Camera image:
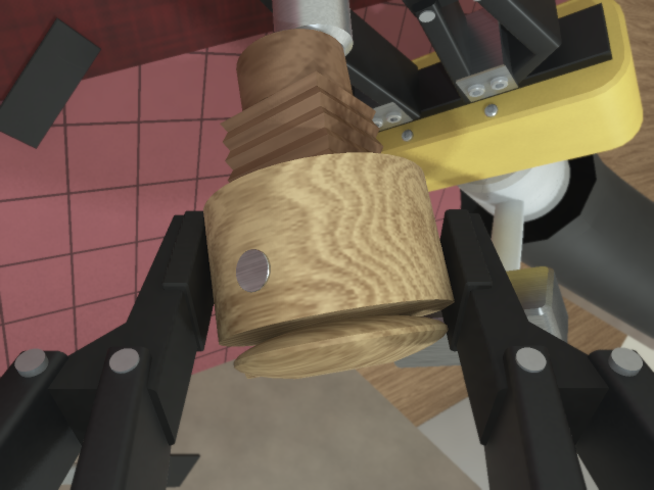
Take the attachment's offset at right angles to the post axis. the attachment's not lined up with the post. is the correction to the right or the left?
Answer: to the right
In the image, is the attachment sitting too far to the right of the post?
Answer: No
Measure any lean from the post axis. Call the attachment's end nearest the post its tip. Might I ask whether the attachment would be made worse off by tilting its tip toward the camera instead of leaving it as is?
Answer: No
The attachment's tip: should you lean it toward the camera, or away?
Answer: toward
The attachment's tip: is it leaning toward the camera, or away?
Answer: away
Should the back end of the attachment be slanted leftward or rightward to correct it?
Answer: It should be slanted leftward.
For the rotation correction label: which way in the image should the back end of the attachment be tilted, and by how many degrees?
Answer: Left, 5°
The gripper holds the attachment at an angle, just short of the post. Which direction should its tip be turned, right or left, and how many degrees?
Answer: Right, 5 degrees
